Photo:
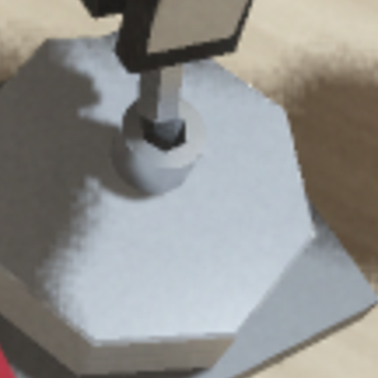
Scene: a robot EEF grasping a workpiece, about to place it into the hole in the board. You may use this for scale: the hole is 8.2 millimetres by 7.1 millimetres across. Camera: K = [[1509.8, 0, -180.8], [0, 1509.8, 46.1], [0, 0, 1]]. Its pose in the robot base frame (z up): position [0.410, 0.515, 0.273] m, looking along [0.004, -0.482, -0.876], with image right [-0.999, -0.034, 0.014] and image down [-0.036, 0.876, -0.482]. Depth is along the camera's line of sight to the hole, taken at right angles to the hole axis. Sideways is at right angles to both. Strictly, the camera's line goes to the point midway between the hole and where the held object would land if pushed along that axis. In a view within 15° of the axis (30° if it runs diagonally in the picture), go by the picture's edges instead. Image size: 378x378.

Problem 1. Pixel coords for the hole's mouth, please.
[164, 130]

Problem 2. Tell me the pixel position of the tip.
[157, 107]

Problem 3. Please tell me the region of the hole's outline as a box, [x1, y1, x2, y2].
[142, 109, 186, 151]

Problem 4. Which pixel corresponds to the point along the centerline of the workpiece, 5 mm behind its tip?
[159, 87]

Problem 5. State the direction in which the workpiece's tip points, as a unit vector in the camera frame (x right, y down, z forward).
[0.10, 0.67, 0.73]

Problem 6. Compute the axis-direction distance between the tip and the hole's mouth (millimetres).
1.8 mm

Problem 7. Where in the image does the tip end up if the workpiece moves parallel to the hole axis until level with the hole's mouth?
[154, 112]

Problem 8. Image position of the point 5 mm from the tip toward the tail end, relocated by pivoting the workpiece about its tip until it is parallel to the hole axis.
[163, 93]

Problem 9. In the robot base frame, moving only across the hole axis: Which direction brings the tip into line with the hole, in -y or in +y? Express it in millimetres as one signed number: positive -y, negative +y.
-3.2

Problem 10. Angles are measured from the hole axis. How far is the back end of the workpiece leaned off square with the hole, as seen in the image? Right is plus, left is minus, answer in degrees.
-12.0°

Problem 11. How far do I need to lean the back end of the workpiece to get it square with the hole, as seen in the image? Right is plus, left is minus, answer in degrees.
12.0°

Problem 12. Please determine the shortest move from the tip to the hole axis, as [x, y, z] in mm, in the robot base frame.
[-1.3, 3.2, 0.0]

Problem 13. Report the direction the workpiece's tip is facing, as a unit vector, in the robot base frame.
[-0.12, 0.23, -0.97]

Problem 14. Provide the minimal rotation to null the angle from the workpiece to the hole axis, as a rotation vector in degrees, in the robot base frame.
[-14, -7, 0]

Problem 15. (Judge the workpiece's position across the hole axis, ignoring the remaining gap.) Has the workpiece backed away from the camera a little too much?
Yes

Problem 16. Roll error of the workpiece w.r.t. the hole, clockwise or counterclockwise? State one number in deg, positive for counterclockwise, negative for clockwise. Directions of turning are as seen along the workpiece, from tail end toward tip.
-7.4

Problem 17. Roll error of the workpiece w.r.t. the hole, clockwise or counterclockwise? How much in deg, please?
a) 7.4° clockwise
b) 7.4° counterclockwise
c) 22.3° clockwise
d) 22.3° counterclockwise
a
